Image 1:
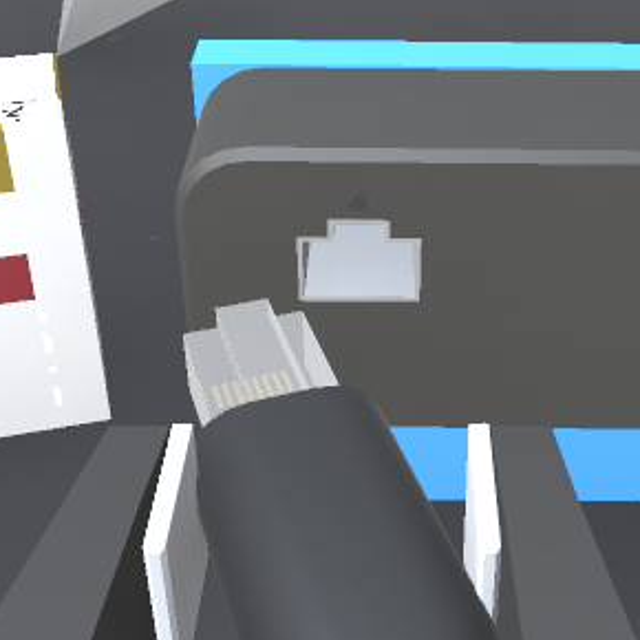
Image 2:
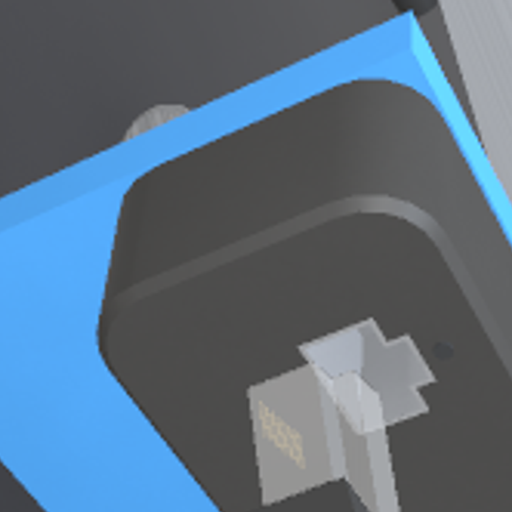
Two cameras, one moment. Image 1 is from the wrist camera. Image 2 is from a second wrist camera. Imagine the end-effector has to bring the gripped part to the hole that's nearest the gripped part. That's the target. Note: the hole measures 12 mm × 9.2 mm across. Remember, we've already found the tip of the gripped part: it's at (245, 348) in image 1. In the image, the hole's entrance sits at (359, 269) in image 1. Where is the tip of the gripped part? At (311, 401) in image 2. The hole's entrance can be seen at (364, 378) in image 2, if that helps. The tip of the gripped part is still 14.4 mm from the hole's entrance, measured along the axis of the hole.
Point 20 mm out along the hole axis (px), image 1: (353, 387)
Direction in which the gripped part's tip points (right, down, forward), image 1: [-0.33, -0.52, 0.78]
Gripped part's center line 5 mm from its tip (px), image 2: (319, 450)
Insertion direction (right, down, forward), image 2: [0.04, -0.74, 0.67]
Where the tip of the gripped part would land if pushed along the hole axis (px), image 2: (316, 300)
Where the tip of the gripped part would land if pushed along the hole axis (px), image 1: (259, 267)

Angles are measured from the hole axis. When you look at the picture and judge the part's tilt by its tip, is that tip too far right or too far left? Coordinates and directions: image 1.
The tip is too far left.

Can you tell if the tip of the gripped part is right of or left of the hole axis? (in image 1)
Left

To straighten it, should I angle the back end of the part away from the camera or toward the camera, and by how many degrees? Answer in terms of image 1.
Away from the camera, 3 degrees

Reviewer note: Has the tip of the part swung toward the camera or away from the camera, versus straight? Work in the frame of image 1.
The tip has swung 3° away from the camera.

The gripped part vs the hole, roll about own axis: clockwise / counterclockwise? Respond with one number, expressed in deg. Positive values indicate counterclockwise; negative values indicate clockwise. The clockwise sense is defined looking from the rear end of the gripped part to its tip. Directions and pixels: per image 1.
1

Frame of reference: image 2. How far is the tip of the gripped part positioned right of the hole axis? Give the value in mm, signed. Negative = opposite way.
-4.9

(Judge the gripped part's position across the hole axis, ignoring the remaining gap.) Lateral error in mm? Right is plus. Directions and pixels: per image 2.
-4.9 mm

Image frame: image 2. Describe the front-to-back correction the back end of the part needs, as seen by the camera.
Leaning toward the camera

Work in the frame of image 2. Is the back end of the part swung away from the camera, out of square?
Yes
